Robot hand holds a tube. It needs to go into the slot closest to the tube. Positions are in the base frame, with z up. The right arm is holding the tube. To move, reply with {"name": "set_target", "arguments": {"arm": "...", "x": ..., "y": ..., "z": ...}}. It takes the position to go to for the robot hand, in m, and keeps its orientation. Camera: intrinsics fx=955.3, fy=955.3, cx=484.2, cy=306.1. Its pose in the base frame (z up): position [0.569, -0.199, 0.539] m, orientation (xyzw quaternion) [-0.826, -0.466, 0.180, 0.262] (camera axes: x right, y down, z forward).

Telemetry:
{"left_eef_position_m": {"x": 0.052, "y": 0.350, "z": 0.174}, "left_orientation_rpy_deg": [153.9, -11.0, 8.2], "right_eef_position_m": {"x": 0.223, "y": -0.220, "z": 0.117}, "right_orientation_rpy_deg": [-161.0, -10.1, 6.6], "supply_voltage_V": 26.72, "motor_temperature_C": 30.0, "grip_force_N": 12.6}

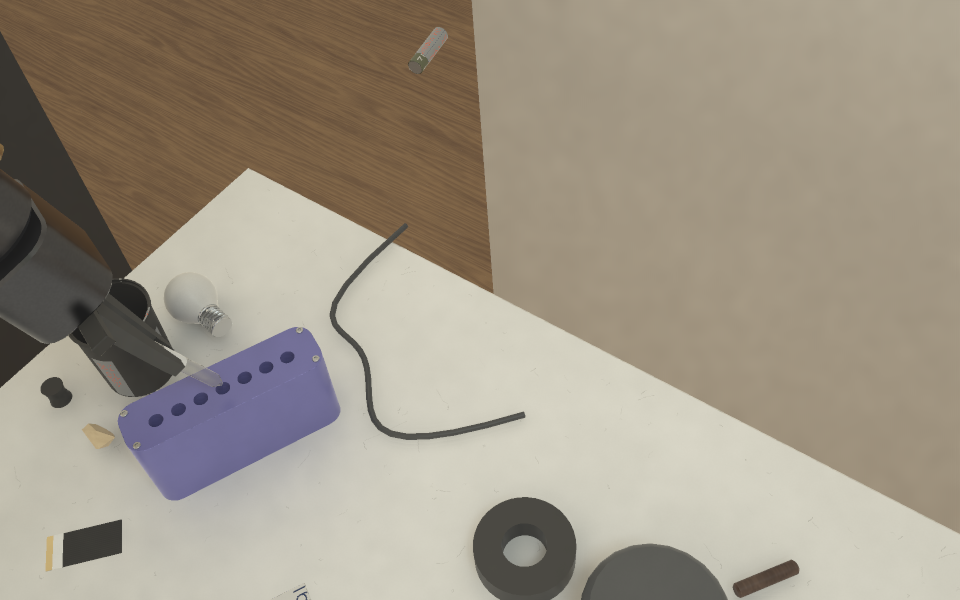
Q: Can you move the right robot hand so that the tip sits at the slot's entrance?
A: {"name": "set_target", "arguments": {"arm": "right", "x": 0.219, "y": -0.221, "z": 0.107}}
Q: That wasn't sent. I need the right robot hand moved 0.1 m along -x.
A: {"name": "set_target", "arguments": {"arm": "right", "x": 0.123, "y": -0.220, "z": 0.117}}
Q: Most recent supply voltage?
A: 26.72 V
